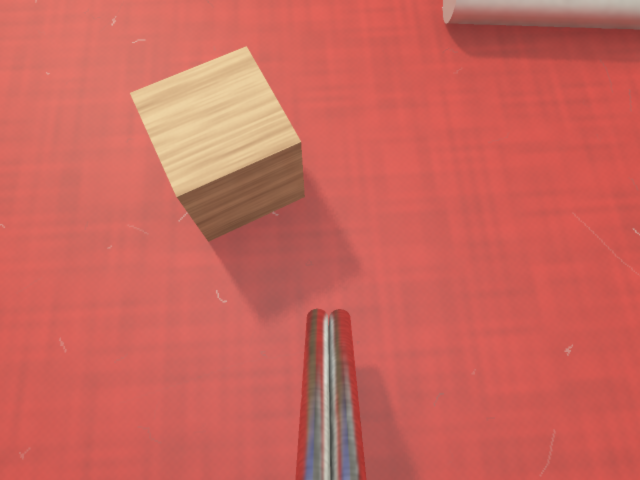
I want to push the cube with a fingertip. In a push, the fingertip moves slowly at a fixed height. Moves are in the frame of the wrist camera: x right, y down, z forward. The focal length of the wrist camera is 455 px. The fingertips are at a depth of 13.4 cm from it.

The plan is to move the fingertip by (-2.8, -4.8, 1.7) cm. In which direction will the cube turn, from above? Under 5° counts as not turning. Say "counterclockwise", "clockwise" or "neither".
neither

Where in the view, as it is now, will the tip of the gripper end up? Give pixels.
(243, 185)

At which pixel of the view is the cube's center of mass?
(226, 150)

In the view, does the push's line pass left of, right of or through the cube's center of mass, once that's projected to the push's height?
Through it
